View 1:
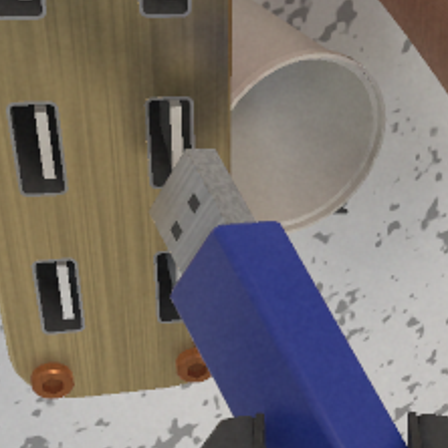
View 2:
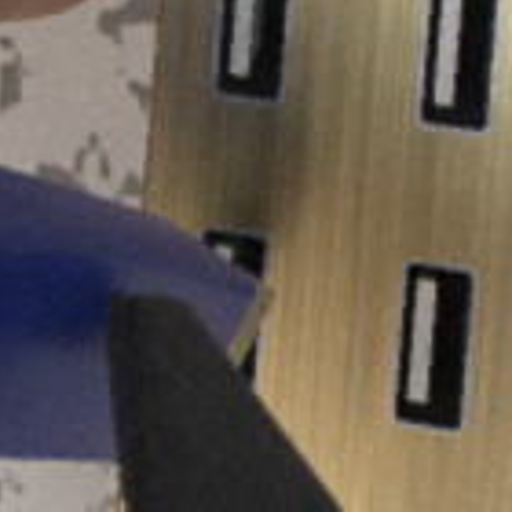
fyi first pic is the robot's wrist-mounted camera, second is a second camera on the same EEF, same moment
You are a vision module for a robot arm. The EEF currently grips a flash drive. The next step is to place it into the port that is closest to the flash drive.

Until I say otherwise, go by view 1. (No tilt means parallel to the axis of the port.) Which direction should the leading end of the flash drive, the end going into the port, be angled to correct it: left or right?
right
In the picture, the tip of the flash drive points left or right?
left
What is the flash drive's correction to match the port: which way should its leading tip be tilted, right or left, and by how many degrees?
Right, 12 degrees
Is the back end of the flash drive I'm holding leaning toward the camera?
No.
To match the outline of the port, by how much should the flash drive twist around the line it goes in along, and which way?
Anticlockwise, 21°.
